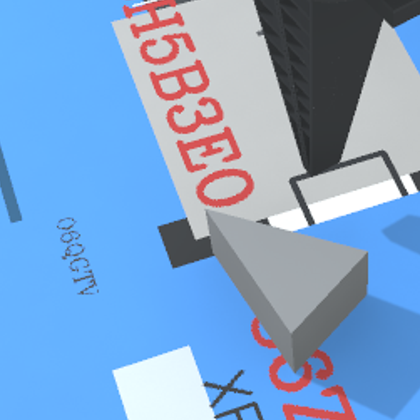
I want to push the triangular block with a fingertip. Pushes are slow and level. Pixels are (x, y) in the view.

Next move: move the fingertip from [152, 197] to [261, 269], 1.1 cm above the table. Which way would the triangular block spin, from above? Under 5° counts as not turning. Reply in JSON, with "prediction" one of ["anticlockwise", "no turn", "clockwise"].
{"prediction": "no turn"}
